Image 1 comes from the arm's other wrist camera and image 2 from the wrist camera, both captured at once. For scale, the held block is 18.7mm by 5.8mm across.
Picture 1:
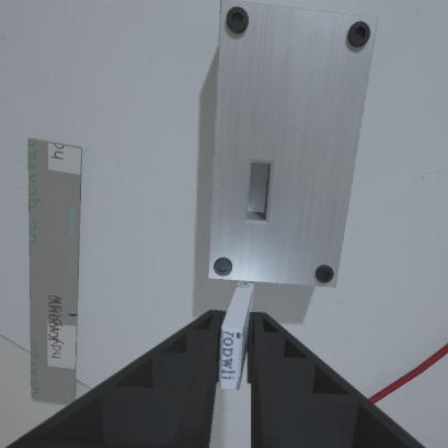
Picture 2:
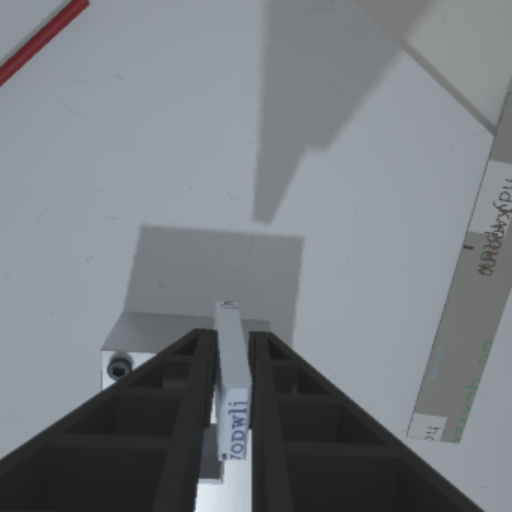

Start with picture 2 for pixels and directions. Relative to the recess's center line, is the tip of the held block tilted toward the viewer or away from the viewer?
Toward
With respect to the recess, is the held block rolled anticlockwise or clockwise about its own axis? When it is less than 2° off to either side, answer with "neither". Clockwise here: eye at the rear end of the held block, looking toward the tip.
neither
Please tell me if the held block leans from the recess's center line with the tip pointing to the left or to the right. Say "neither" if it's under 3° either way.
Left
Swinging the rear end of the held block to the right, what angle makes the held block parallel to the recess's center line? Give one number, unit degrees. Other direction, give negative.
-5
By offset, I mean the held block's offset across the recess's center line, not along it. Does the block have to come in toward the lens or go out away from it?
out
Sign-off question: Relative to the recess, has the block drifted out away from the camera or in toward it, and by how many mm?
In toward the camera, 41.9 mm
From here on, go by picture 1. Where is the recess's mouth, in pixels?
(258, 192)
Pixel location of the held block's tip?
(244, 306)
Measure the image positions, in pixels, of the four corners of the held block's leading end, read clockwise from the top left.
(240, 284), (251, 285), (249, 328), (237, 327)
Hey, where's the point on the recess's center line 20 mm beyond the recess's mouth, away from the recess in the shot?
(260, 200)
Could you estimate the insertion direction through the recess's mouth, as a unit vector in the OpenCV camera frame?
[-0.04, -0.31, 0.95]
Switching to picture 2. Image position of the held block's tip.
(224, 331)
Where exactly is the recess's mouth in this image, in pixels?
(210, 454)
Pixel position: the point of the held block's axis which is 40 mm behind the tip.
(234, 422)
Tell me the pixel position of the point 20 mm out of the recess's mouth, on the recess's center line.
(205, 502)
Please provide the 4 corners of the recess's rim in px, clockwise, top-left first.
(200, 425), (223, 426), (219, 481), (197, 480)
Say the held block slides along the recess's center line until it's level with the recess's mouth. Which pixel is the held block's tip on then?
(224, 327)
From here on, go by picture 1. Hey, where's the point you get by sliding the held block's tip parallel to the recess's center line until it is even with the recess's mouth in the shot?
(244, 303)
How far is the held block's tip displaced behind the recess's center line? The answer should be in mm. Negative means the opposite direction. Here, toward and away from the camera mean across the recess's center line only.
+41.4
